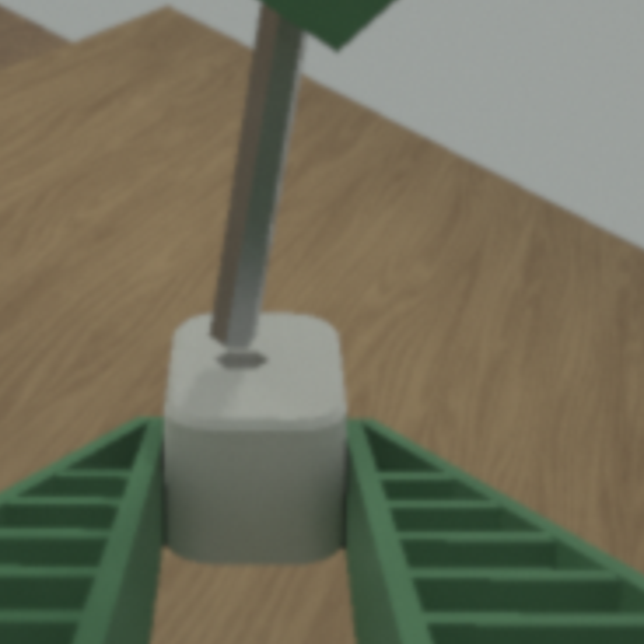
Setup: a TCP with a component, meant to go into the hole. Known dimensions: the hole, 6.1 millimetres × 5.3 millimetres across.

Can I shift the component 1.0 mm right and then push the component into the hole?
Not yet. Swing the component's back end 8 degrees left and 9 degrees farther from the camera, pivoting on its tip. Turn it 15 degrees clockwise, as seen from its back end. Then make that move, and push it straight in.
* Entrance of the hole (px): (241, 359)
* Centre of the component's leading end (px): (232, 338)
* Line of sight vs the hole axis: 68 degrees
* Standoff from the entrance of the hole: 2.4 mm
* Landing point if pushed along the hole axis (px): (232, 358)
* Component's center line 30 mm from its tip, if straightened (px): (233, 61)
